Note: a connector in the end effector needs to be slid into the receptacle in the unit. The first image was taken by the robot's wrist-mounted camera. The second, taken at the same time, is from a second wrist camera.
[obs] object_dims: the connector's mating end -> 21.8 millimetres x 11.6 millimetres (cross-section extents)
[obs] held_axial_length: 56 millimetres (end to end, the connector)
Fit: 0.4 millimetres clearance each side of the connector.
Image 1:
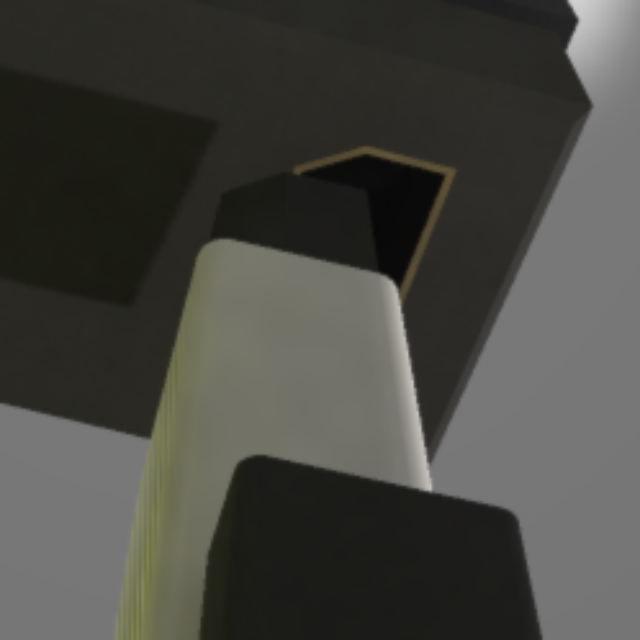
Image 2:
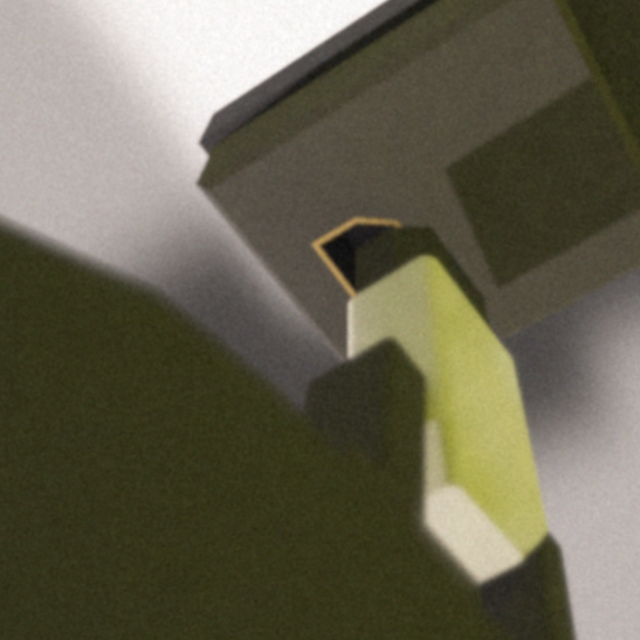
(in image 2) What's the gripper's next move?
Swing the connector's rear end 3° to the left and 4° nearer to the camera, pivoting on its tip. Shift the connector 6.0 mm to the left and 3.7 mm further from the camera. Then push it straight in.
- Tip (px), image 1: (267, 283)
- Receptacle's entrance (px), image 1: (342, 257)
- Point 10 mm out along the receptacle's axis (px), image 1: (345, 327)
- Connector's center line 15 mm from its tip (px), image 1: (264, 392)
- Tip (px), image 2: (427, 281)
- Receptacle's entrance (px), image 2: (390, 280)
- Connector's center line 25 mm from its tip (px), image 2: (438, 377)
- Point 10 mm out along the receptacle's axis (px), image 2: (388, 310)
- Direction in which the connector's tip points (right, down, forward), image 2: [-0.12, -0.66, 0.74]
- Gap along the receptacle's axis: 6.9 mm
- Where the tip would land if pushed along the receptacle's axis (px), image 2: (426, 261)
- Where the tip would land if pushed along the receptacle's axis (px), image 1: (269, 237)
